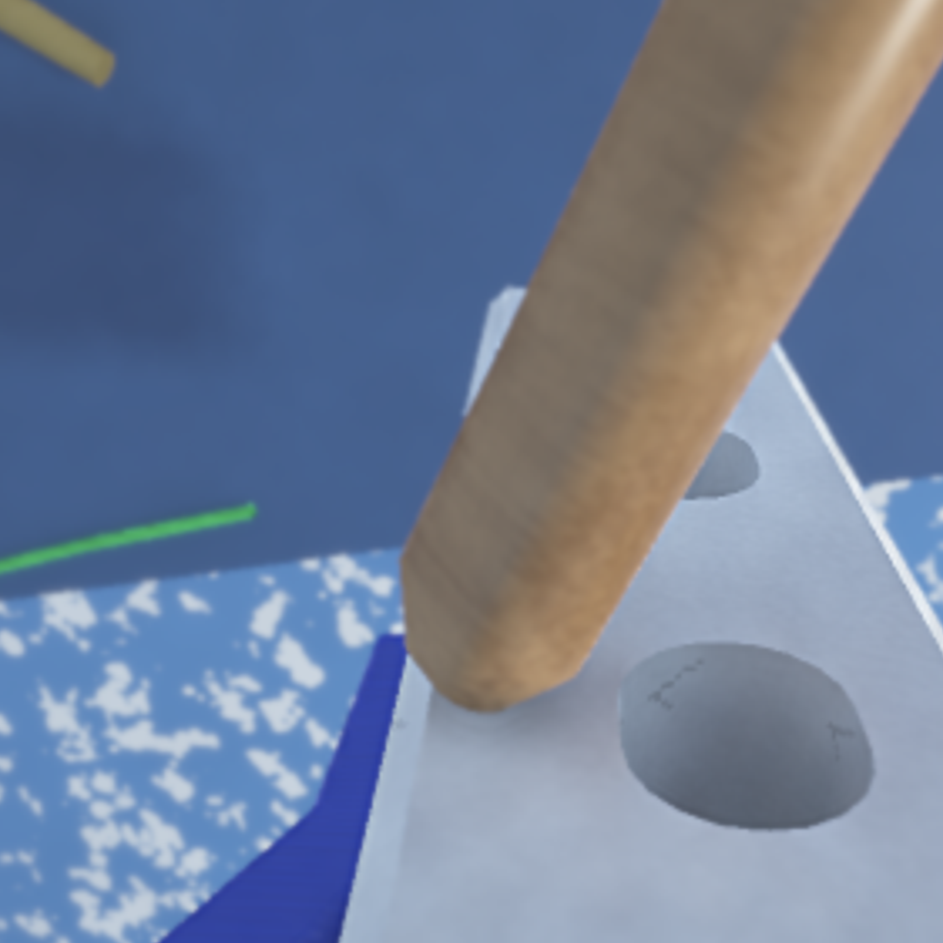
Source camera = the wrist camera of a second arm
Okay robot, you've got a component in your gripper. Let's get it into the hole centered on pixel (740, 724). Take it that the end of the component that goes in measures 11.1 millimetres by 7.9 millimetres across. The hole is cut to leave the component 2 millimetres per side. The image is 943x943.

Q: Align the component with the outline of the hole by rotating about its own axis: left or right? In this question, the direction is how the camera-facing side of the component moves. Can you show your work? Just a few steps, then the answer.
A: Across its leading end, its midline runs from (423, 626) to (494, 713)
Matched to the hole, that would run from (463, 633) to (451, 706)
So it's rolled about 42° right
Final answer: Left

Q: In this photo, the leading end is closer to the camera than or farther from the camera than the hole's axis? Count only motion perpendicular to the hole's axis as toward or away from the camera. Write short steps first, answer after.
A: Leading end at (457, 668), hole at (740, 724)
Gap along the axis ≈ 1.4 mm
Pushed straight in, it lands at (458, 691)
Its miss has a component of 20.1 px farther from the camera
Scale that way ≈ 11.68 px/mm
Offset = 20.1 / 11.68 = 1.7 mm
Final answer: Farther
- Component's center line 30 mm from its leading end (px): (762, 96)
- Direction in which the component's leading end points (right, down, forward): [-0.43, 0.80, 0.43]
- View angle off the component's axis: 57 degrees
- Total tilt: 25 degrees
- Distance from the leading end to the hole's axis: 14.3 mm
